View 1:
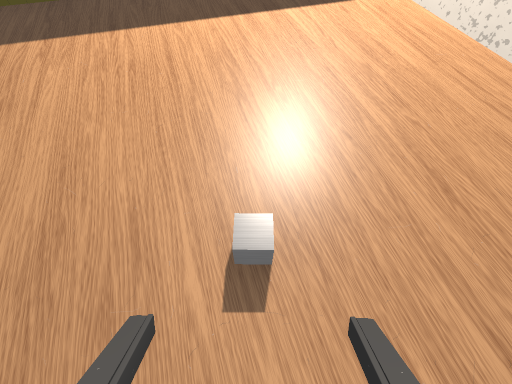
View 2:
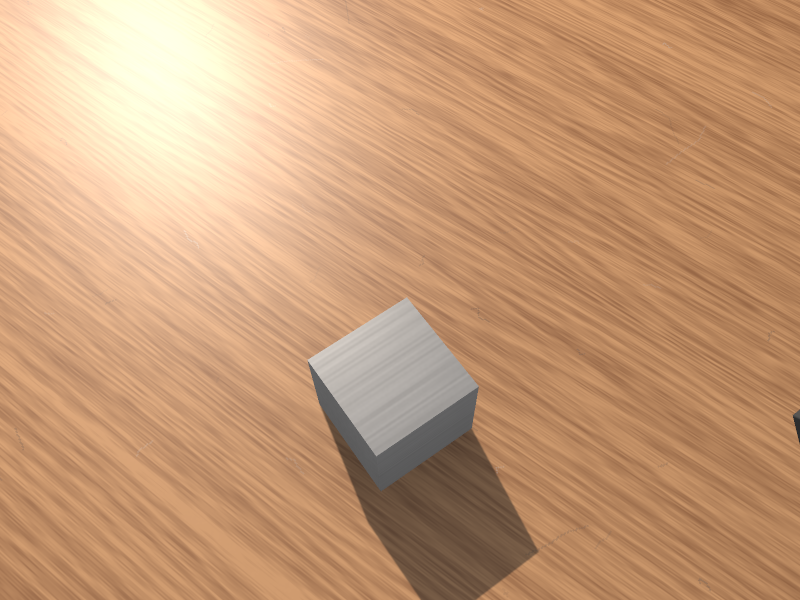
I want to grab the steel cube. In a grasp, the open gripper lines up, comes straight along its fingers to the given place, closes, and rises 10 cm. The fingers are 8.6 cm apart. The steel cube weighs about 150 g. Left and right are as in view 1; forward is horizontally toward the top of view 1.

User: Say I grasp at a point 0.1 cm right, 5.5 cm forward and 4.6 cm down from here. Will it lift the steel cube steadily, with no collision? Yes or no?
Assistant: Yes
